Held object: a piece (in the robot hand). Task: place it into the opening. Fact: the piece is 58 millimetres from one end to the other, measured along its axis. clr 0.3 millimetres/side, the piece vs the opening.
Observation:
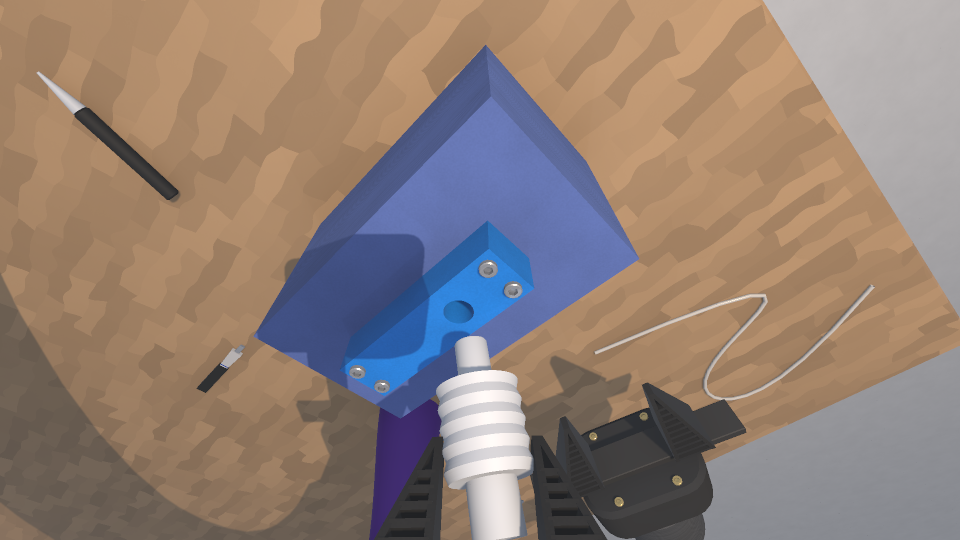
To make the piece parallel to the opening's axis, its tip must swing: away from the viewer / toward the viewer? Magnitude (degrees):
19° away
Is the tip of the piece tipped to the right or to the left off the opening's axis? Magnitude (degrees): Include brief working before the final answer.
Tip at (470, 343)
50 mm back along its center line: (495, 505)
If it were straight, that would be at (467, 487)
The difference has a component of 30.2 px to the right
At about 3.79 px/mm, that's 30.2 / 3.79 = 8.0 mm
Its tail end leans asin(8.0 / 50) = 9° that way, so its tip points to the left
Answer: 9° left
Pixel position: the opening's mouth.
(458, 312)
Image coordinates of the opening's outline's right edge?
(473, 312)
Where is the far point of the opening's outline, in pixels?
(458, 323)
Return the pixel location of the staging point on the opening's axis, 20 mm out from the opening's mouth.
(456, 351)
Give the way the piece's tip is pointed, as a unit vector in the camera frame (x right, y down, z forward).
[-0.15, -0.81, 0.56]
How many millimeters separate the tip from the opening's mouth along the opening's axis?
17.1 mm
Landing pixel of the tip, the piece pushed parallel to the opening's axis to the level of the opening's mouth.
(471, 310)
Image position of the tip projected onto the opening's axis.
(456, 345)
